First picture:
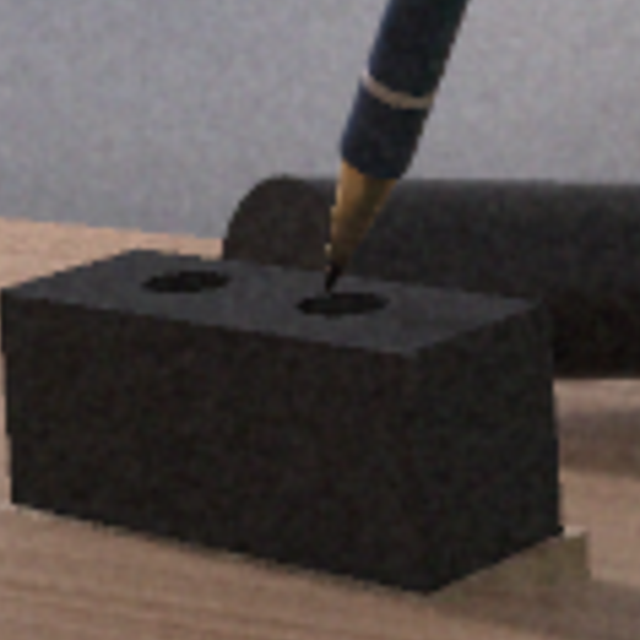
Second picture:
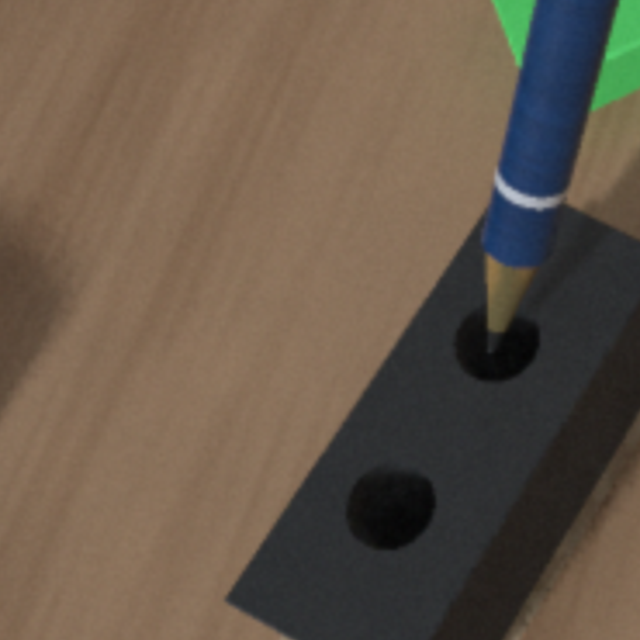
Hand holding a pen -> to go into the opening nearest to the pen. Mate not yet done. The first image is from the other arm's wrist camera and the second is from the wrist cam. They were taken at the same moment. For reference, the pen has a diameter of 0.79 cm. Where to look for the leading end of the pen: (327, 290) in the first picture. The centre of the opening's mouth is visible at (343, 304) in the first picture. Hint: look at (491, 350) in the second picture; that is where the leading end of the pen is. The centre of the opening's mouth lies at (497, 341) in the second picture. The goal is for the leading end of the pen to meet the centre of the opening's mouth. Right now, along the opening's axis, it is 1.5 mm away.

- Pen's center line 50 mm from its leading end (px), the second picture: (572, 19)
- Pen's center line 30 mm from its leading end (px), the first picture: (405, 66)
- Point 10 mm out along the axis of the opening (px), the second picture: (476, 312)
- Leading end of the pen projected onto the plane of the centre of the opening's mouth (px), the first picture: (328, 303)
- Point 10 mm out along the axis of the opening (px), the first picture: (337, 212)
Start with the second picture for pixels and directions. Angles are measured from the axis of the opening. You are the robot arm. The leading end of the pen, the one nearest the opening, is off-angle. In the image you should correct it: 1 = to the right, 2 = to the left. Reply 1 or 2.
1
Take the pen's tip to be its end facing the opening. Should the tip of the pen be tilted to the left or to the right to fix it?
The tip should be tilted to the right.
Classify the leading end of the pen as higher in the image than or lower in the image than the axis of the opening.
Lower
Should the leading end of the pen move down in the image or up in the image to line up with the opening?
Up
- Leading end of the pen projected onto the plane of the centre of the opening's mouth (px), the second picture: (494, 354)
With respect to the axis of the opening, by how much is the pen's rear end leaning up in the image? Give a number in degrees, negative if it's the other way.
24
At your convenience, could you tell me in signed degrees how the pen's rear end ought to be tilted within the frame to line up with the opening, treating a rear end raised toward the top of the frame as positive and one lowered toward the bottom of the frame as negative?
-24°
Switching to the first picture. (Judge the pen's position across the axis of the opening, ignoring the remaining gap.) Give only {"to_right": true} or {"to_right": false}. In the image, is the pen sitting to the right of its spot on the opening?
{"to_right": false}
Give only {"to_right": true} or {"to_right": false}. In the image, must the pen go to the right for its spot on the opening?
{"to_right": true}
